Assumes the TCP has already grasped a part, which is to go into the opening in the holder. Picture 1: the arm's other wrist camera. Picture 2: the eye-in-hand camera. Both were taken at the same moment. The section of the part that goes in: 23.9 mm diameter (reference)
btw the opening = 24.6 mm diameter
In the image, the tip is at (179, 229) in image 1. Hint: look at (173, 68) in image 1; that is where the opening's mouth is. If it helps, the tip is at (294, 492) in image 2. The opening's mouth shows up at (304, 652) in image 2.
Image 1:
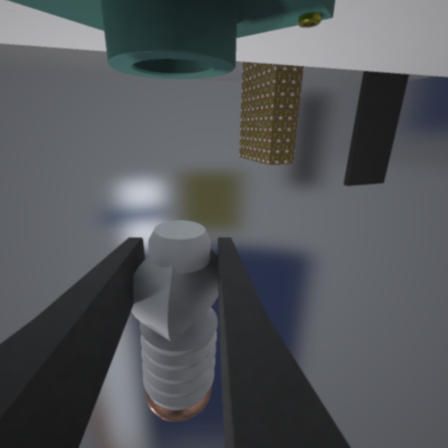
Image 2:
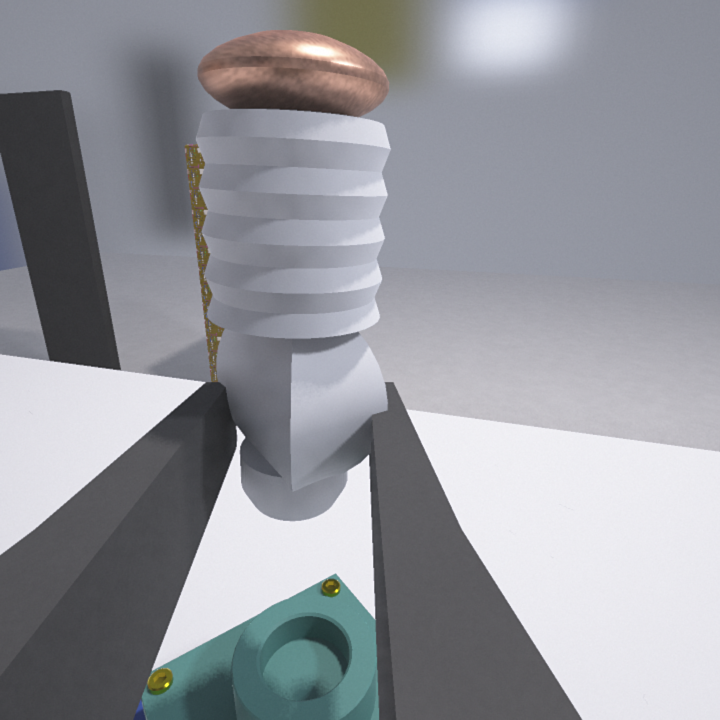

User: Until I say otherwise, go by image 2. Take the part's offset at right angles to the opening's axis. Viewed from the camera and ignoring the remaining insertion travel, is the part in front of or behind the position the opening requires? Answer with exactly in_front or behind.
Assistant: in_front
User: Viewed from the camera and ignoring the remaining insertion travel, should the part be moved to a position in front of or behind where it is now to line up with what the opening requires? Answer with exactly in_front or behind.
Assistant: behind
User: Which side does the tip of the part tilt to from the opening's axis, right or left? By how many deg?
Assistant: 3° left
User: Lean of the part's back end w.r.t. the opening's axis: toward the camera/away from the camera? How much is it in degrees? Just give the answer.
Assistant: 0°
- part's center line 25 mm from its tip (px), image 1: (179, 284)
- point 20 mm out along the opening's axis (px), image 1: (176, 134)
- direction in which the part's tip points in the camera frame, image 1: [0.05, -0.94, -0.34]
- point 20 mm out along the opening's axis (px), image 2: (302, 597)
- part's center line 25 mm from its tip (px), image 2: (295, 394)
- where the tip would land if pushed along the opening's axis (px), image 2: (303, 661)
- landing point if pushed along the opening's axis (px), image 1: (172, 67)
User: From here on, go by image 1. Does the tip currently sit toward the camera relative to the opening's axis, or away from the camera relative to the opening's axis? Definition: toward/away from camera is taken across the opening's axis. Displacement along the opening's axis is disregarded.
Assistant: toward
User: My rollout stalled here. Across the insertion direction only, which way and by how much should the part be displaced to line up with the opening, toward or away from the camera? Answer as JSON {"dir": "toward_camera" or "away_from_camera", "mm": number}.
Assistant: {"dir": "away_from_camera", "mm": 2.4}
